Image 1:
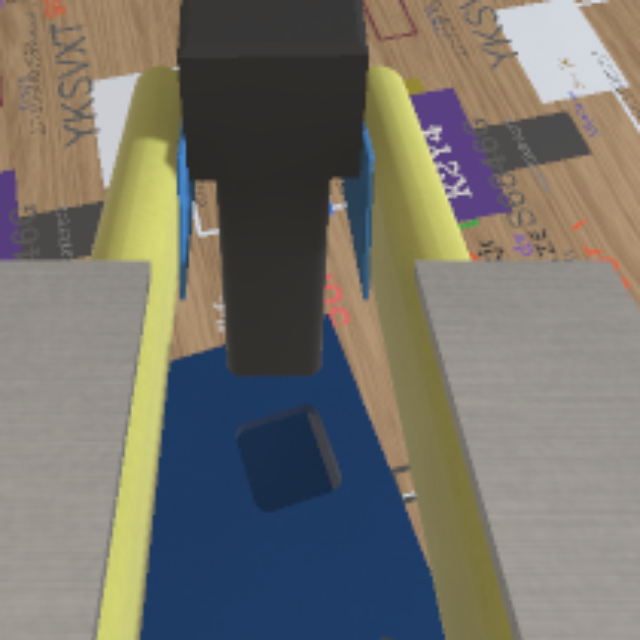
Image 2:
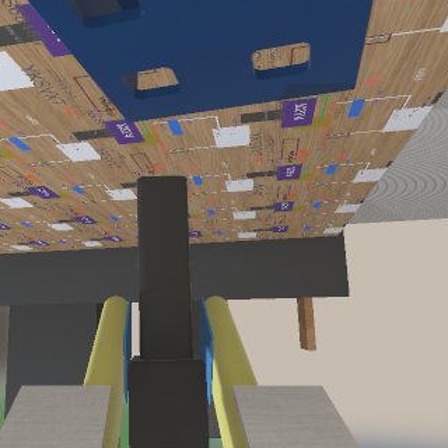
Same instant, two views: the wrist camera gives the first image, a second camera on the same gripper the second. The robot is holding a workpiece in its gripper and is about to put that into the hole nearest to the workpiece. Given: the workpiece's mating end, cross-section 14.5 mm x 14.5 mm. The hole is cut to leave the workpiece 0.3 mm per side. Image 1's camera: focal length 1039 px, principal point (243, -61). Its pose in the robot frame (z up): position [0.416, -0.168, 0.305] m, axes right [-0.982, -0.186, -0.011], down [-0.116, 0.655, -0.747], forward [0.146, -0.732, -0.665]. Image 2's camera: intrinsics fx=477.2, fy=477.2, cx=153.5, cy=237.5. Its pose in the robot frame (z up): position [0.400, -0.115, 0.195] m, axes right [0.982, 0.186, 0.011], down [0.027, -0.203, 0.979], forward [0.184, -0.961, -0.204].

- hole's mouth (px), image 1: (287, 456)
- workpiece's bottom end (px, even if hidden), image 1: (273, 333)
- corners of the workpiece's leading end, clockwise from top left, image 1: (231, 295), (314, 294), (319, 374), (230, 375)
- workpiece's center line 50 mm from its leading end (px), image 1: (272, 122)
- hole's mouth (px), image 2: (152, 84)
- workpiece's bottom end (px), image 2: (161, 182)
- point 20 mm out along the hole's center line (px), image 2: (153, 148)
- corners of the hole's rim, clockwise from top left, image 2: (119, 75), (170, 66), (183, 92), (136, 100)
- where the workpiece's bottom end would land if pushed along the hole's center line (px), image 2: (160, 96)
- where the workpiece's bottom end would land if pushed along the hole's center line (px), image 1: (272, 412)
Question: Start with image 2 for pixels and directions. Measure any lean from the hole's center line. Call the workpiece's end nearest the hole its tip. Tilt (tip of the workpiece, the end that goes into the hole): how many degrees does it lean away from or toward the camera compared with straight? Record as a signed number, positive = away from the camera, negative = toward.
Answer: -2°
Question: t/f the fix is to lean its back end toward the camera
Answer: true
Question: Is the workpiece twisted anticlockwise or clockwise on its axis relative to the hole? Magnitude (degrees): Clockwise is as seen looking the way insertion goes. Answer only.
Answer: clockwise, 17 degrees
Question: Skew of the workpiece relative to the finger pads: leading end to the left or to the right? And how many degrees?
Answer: left, 1 degree
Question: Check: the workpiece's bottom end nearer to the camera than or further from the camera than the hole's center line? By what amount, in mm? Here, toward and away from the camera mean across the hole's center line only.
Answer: further, 7.5 mm
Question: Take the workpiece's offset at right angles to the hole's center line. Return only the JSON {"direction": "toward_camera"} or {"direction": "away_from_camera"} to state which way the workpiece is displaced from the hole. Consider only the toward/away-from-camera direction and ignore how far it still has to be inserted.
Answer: {"direction": "away_from_camera"}
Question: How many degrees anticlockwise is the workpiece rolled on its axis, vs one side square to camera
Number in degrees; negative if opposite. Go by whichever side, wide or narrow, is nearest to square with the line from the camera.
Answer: -1
